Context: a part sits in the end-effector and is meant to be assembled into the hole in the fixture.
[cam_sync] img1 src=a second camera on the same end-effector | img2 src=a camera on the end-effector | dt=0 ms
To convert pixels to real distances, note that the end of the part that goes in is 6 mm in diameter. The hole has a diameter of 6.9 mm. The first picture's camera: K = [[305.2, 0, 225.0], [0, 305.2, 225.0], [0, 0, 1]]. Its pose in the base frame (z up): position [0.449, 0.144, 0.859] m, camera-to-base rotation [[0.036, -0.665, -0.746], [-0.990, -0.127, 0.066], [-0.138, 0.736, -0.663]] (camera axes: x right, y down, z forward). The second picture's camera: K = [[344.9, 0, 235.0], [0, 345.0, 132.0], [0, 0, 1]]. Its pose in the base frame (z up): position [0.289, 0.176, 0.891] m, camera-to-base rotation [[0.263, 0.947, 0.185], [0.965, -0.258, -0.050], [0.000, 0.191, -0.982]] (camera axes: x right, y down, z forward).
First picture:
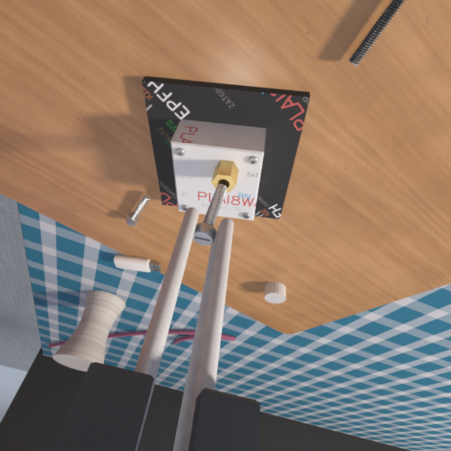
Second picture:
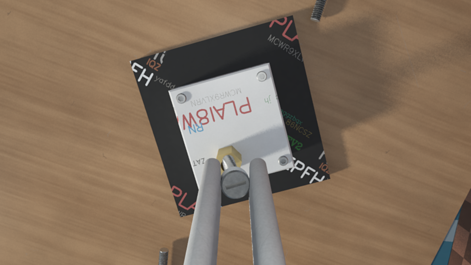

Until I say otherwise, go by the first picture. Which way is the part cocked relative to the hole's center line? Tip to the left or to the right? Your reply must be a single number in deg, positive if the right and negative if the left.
+6
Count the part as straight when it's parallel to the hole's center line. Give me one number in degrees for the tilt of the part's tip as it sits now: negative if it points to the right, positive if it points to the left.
-6°
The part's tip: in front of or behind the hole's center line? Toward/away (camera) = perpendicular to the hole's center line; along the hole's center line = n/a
behind
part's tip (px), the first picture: [221, 187]
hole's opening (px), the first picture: [223, 183]
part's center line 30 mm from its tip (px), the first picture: [207, 225]
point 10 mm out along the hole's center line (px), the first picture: [221, 195]
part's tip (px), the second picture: [228, 160]
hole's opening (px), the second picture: [227, 165]
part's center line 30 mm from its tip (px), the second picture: [233, 178]
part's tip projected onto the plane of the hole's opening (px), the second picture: [228, 160]
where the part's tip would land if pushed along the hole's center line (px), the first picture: [222, 187]
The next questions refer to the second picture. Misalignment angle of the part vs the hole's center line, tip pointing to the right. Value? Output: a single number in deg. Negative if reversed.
-5
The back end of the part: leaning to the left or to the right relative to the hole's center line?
right
